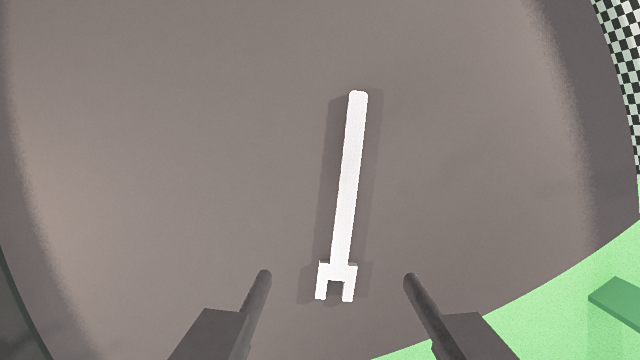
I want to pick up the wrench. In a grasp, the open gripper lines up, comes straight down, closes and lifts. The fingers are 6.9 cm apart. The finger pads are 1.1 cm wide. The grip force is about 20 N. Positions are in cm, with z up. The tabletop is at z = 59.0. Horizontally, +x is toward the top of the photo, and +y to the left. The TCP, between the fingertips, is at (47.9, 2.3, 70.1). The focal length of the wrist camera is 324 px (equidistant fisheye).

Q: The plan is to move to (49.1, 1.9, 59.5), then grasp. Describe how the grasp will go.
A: It's held firmly, and lifts cleanly.

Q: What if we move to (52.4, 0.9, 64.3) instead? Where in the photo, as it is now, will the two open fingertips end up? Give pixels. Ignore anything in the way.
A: (305, 181) and (406, 185)

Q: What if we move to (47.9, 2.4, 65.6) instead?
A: (281, 252) and (386, 255)
